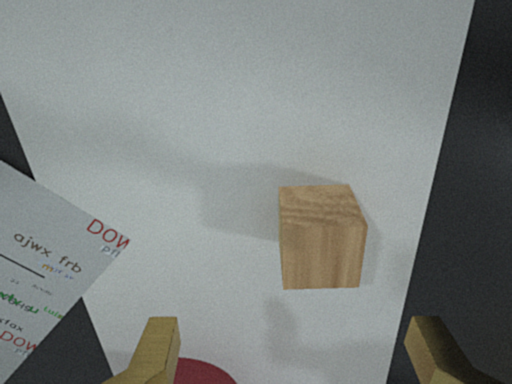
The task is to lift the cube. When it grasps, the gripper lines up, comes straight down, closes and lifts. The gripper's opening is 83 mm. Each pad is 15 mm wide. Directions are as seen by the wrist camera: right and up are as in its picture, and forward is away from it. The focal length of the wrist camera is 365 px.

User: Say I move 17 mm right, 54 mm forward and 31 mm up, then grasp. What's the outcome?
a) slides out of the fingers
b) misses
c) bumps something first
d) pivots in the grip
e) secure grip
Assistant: e

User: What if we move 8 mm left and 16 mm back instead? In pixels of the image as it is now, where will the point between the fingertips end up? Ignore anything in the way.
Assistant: (275, 349)

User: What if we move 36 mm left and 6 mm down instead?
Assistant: (194, 346)

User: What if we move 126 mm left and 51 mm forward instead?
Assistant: (33, 291)
